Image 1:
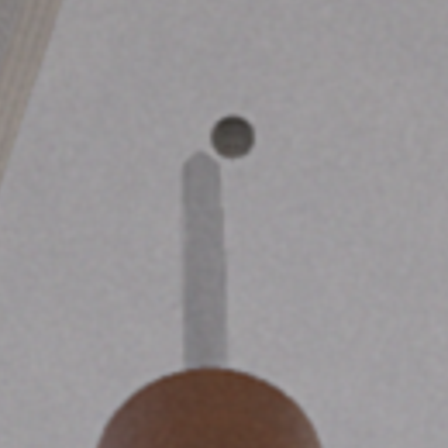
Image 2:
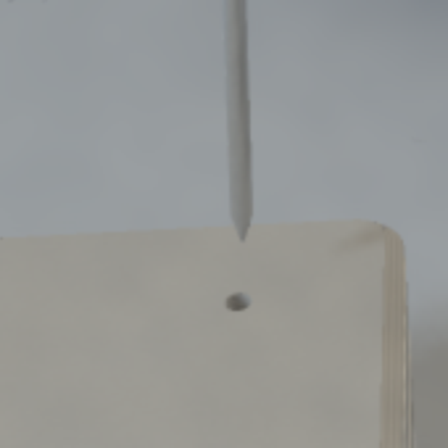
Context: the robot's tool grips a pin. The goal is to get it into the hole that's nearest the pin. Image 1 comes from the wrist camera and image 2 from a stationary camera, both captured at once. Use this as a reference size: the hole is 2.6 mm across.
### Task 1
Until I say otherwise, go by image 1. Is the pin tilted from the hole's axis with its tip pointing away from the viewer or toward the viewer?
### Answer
away

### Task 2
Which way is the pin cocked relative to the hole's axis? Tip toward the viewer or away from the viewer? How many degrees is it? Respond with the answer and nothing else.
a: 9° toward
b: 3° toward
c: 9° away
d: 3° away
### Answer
d

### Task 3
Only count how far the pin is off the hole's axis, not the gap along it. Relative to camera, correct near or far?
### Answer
Far

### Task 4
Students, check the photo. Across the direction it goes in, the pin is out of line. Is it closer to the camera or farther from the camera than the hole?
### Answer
Closer
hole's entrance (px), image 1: [232, 137]
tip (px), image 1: [200, 152]
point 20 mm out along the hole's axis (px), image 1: [245, 289]
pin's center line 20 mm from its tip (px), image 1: [204, 293]
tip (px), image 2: [242, 241]
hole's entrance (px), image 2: [238, 301]
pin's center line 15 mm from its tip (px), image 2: [238, 112]
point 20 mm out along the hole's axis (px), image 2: [223, 135]
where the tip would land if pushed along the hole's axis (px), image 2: [246, 285]
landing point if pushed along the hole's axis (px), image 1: [198, 114]
